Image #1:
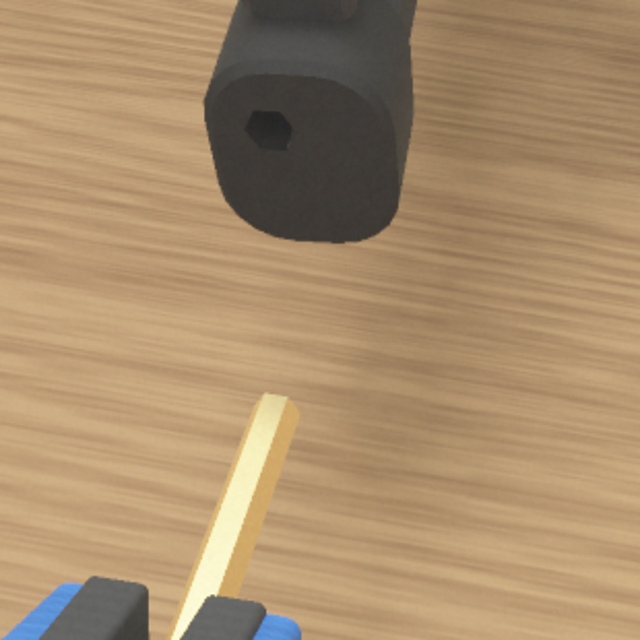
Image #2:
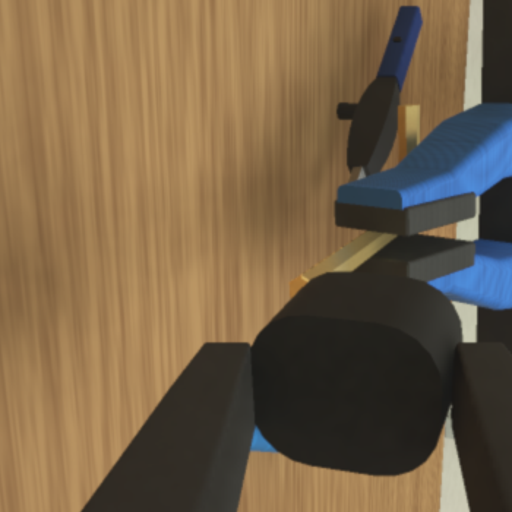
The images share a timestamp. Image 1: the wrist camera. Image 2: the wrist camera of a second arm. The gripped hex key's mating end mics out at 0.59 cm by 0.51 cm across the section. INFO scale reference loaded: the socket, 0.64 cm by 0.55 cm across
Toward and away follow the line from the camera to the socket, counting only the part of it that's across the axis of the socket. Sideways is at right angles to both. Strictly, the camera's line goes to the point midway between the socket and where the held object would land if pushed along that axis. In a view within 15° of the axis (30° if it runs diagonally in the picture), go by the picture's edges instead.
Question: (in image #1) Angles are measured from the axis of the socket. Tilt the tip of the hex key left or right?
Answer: Left
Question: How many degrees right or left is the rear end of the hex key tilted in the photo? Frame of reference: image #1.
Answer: 5.2° left.
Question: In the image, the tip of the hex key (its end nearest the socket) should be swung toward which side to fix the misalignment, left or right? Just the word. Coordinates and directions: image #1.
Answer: left
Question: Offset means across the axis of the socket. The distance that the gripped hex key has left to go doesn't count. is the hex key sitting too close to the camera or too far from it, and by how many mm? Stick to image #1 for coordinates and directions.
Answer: too far from the camera, 22.7 mm
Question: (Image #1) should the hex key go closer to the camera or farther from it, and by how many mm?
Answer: closer to the camera, 22.7 mm
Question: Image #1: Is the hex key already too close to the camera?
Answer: No
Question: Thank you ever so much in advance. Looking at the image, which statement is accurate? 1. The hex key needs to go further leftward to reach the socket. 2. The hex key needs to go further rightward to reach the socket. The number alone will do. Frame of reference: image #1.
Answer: 1
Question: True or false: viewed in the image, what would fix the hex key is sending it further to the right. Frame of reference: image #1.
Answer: False
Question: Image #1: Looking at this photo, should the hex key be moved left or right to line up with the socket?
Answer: It should be moved left.
